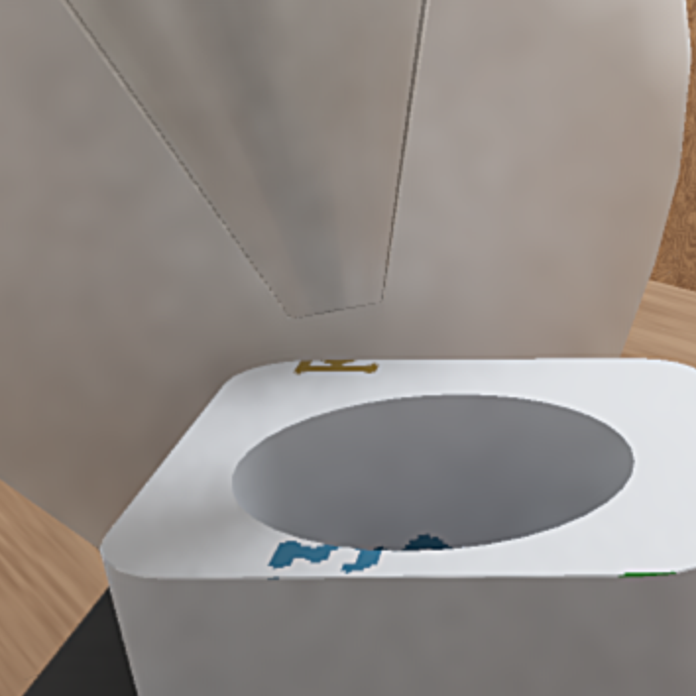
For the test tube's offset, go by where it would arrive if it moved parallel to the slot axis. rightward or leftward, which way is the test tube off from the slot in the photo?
leftward

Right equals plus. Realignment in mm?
6.1 mm

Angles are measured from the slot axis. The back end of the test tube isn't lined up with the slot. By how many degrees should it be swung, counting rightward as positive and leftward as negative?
+7°

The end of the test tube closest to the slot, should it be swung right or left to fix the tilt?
It should be swung left.

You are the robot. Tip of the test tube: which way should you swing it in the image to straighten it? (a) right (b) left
b

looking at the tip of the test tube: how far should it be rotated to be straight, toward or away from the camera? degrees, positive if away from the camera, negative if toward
+15°

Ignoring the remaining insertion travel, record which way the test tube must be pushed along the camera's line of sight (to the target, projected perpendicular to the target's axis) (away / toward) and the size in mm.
Toward, 2.3 mm

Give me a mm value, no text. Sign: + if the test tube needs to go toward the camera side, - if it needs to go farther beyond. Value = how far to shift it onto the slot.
2.3
